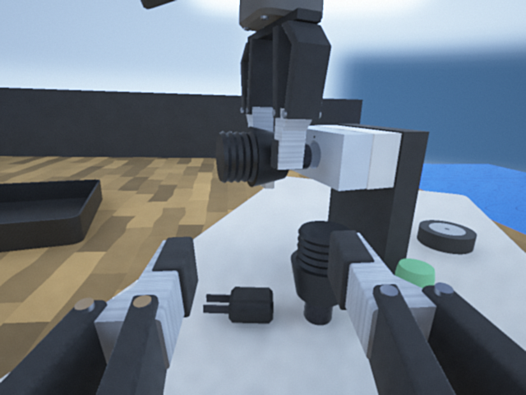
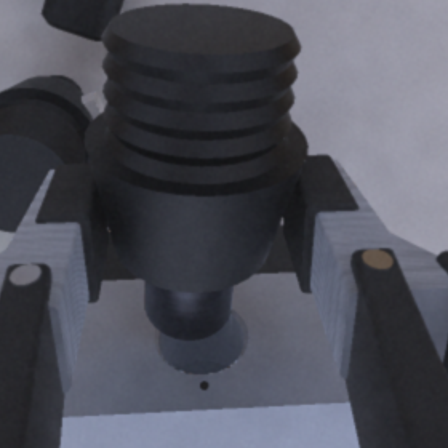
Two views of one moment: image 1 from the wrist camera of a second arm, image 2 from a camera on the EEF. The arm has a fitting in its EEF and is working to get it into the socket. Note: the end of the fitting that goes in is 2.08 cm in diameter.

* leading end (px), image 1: (306, 156)
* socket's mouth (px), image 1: (313, 154)
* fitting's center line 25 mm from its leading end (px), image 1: (277, 156)
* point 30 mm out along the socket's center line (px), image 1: (280, 155)
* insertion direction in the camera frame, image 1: [0.93, -0.08, 0.36]
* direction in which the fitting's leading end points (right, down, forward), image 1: [0.95, -0.05, 0.30]
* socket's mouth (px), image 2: (201, 334)
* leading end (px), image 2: (188, 307)
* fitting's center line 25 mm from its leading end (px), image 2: (192, 221)
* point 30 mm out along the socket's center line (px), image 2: (198, 233)
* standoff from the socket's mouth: 8.2 mm
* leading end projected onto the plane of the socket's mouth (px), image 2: (188, 332)
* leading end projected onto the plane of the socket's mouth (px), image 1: (315, 156)
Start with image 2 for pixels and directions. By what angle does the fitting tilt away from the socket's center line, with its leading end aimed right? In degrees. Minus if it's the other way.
-3.7
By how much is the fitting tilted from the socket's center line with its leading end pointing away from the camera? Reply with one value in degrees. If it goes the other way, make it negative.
0.4
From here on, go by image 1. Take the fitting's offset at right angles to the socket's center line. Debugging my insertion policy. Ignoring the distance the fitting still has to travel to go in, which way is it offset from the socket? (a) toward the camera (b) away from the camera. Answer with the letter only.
a
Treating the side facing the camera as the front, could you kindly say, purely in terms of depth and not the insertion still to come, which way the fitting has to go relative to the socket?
Toward the back
